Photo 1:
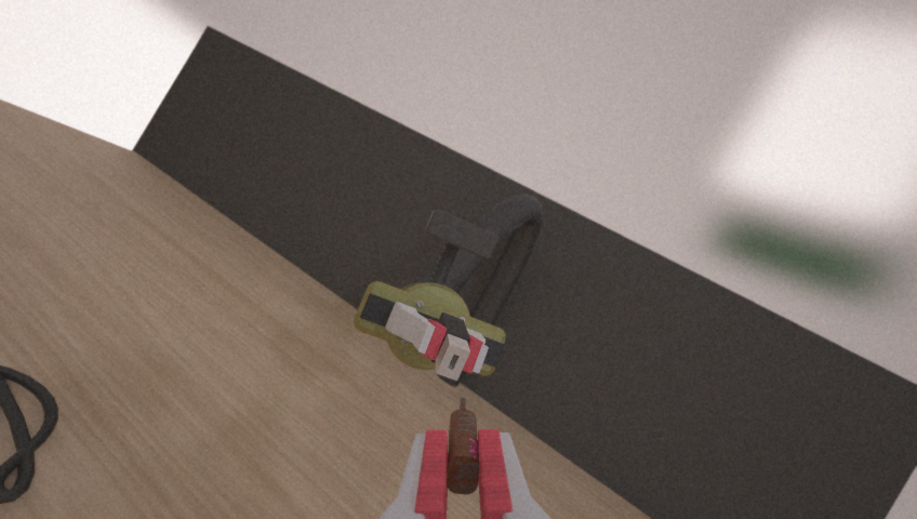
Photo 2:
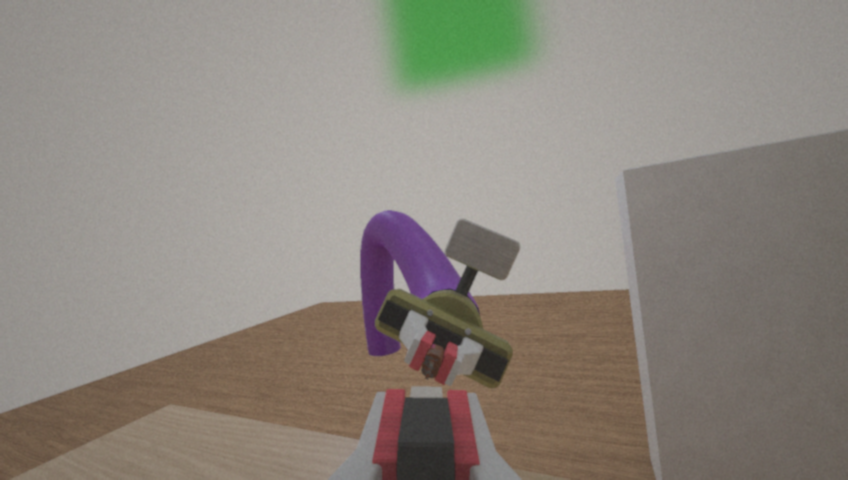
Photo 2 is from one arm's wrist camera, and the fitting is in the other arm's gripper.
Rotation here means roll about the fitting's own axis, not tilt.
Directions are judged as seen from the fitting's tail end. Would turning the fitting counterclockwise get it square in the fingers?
Yes
